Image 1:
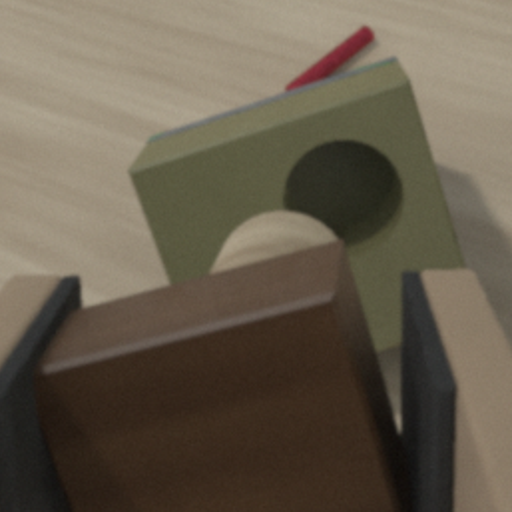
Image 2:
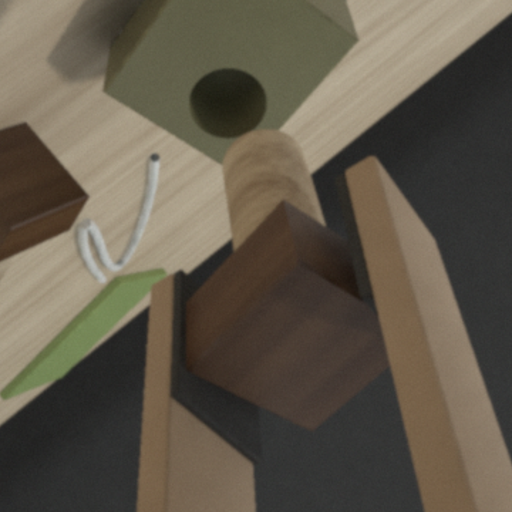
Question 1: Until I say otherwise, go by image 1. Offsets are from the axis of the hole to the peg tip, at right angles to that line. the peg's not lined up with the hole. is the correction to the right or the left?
to the right
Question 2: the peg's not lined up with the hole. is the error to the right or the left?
to the left
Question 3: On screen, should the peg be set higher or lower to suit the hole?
higher
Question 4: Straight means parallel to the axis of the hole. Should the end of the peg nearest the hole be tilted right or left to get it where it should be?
left
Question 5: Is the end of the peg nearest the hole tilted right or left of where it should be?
right
